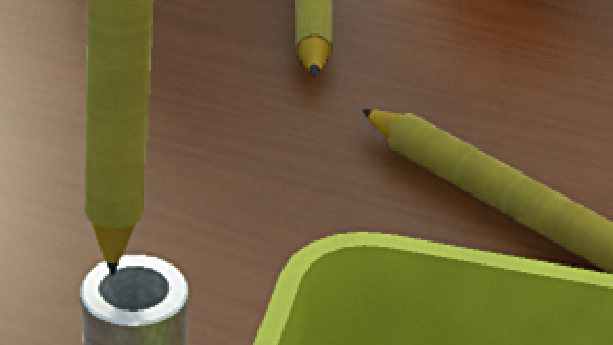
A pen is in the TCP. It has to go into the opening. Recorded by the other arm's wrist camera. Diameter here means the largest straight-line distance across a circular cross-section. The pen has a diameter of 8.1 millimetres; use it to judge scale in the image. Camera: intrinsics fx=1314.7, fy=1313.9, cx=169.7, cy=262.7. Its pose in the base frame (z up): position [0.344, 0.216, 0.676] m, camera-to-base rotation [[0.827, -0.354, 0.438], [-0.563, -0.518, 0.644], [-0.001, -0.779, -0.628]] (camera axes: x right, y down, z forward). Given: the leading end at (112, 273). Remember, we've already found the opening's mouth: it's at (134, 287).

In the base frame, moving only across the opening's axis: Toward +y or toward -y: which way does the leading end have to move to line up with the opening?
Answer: -y

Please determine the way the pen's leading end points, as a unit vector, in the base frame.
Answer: [-0.07, -0.01, -1.00]

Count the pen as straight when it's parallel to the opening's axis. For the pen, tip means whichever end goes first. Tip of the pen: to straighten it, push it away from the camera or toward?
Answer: Away

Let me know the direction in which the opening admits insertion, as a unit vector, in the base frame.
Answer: [0.00, 0.00, -1.00]

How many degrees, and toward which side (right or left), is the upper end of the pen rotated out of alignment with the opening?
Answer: 3.0° to the right

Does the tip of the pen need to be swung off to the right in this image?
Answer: Yes.

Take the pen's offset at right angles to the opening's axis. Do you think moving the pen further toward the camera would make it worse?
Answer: No

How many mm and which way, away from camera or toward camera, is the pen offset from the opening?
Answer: 3.1 mm away from the camera.
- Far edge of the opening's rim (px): (133, 265)
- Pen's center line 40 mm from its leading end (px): (119, 13)
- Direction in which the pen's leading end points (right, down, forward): [-0.05, 0.81, 0.59]

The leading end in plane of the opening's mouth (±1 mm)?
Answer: Yes
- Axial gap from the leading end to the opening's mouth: 0.1 mm
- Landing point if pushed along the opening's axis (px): (112, 274)
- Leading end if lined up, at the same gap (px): (134, 287)
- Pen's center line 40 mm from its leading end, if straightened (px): (102, 20)
